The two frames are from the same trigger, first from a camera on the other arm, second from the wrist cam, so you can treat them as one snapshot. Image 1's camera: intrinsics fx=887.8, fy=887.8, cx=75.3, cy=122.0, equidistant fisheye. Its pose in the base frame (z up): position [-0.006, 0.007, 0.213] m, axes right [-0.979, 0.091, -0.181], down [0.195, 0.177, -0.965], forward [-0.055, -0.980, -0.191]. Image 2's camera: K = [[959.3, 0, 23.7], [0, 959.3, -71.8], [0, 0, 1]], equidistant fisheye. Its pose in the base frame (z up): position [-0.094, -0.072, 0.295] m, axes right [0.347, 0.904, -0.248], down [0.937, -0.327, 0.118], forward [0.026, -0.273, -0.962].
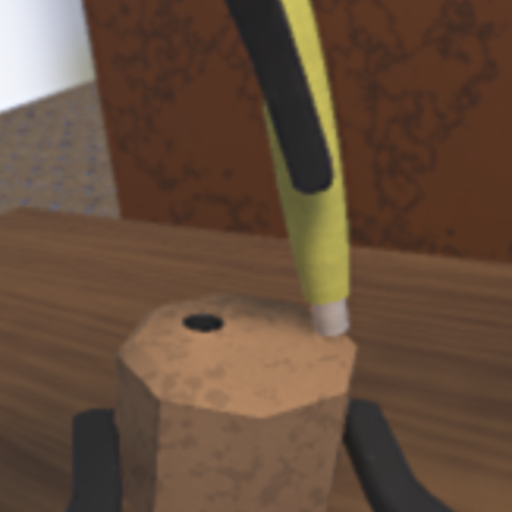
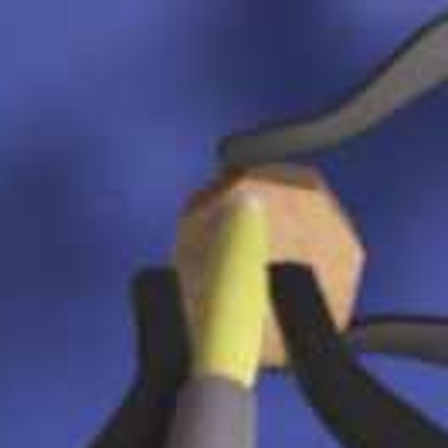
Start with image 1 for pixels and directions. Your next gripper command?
Swing the gripped insert's back end 13° right, pivoting on its tip. Shift the gripped insert 17 mm left. Then push it straight in.
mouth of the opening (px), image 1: [203, 322]
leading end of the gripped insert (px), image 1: [331, 328]
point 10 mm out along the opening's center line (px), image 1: [207, 253]
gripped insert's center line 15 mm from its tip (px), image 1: [316, 221]
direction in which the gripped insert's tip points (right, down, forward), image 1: [0.21, 0.96, 0.16]
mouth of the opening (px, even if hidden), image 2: [238, 310]
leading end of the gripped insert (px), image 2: [246, 206]
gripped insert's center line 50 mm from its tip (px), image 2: [217, 406]
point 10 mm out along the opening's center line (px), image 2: [236, 332]
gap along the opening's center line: 1 mm
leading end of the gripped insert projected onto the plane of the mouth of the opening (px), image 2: [246, 205]
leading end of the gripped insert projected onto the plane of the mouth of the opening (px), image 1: [330, 333]
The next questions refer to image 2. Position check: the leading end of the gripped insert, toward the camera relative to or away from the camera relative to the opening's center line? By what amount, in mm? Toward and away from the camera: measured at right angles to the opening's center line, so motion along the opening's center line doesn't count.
toward, 17 mm
